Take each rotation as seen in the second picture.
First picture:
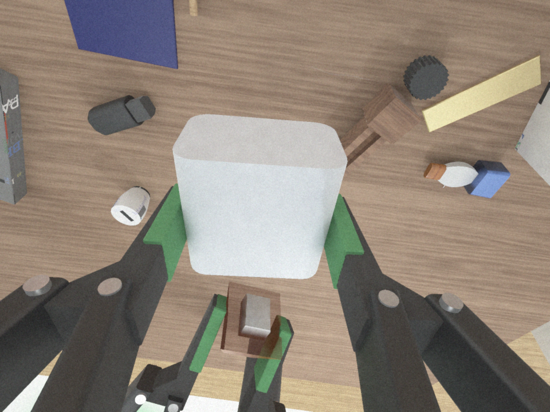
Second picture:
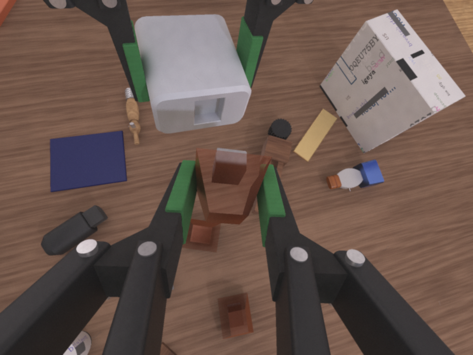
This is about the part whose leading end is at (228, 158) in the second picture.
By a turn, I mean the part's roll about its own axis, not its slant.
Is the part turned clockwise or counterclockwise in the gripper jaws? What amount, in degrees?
clockwise, 8°
